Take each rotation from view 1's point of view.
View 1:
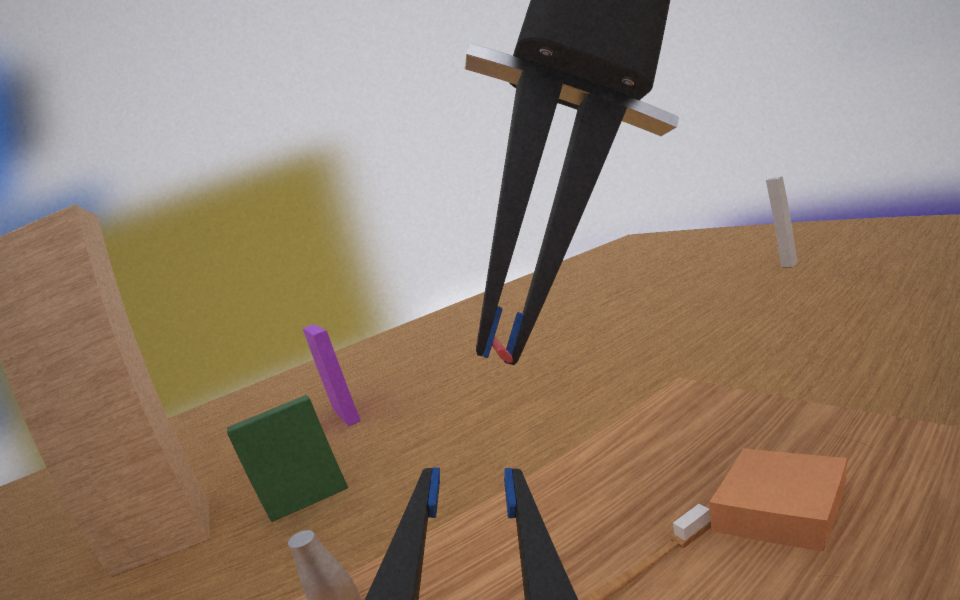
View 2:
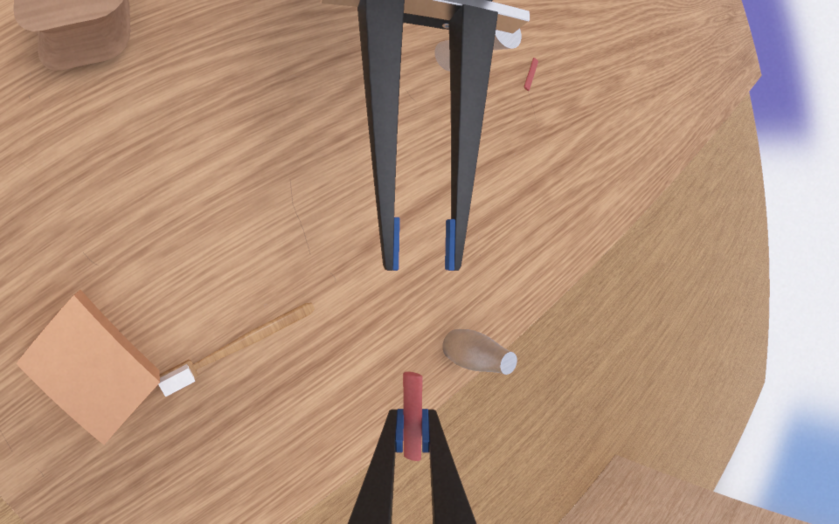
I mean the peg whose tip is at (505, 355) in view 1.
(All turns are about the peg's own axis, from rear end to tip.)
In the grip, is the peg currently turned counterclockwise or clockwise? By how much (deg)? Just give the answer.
25° clockwise
